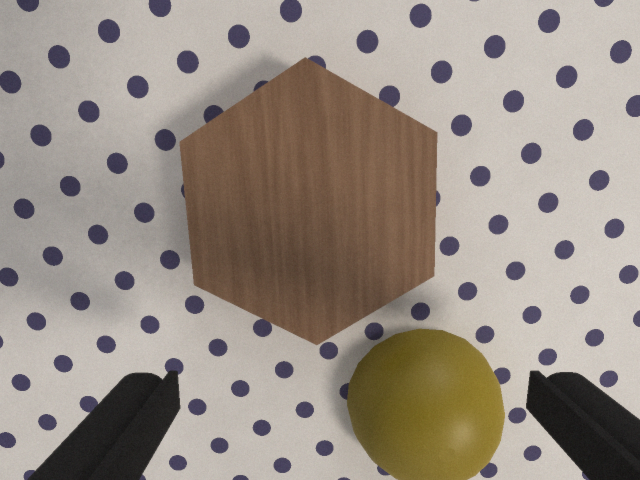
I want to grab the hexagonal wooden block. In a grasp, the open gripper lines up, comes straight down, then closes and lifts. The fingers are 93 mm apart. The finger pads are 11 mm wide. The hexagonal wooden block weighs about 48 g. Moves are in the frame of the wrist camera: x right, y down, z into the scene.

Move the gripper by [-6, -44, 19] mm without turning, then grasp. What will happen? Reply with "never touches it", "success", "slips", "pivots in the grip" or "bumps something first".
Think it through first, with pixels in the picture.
Open fingertips: [184, 225] and [475, 226]
Their height above the table: 9 mm
Way in: clear.
The fingers overlap it by 9 mm from their tips.
Width at the pads: 73 mm
Once gripped, the pads press on it head-on.
Weight: about 48 g
Center of mass: [311, 208], 5 mm horizontally from the middle of where it's gripped
The pads can hold that.
Answer: success
